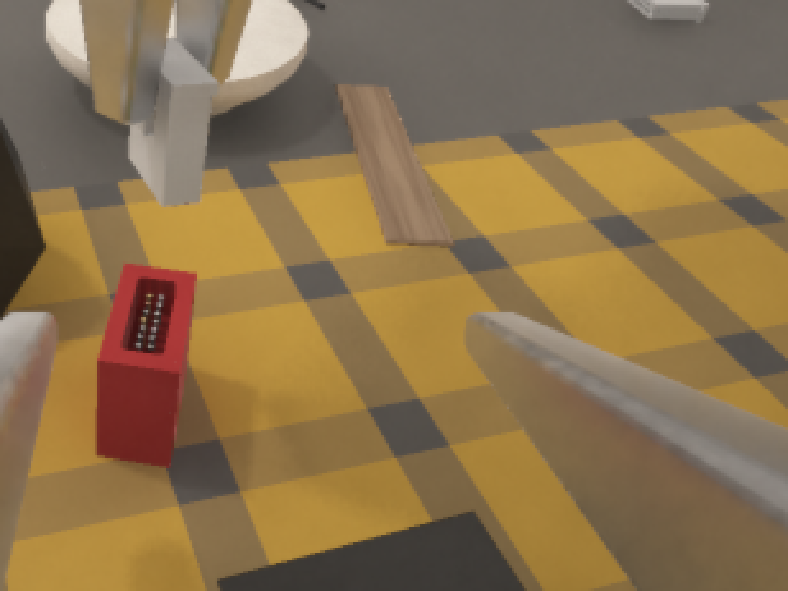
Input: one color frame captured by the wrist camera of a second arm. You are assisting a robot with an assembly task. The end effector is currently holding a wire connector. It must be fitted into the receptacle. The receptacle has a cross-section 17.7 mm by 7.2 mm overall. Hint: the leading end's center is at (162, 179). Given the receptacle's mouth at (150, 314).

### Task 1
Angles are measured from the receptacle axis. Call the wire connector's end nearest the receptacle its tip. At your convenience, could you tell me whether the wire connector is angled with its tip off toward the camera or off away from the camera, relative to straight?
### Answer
Toward
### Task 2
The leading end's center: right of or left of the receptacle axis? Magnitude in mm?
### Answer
Right, 0.5 mm
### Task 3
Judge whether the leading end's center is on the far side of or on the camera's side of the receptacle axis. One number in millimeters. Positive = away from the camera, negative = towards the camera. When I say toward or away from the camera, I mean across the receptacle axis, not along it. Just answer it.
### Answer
5.4
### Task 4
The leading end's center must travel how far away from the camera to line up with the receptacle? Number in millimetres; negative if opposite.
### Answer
-5.4
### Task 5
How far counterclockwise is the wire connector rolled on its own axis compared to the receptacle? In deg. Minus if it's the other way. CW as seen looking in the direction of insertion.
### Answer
27
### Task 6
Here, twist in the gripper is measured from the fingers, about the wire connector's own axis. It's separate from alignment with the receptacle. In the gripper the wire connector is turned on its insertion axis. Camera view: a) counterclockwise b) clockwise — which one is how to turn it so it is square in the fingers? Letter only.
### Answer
a
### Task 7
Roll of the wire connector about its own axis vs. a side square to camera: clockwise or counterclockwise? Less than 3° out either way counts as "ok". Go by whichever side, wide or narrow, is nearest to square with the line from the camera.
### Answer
Counterclockwise
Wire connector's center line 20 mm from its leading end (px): (173, 61)
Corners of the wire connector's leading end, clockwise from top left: (127, 156), (164, 153), (201, 203), (161, 208)
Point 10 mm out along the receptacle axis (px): (153, 271)
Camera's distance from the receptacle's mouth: 14.7 cm
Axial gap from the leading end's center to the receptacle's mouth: 25.0 mm
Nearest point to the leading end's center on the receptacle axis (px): (157, 199)
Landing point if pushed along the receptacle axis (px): (154, 292)
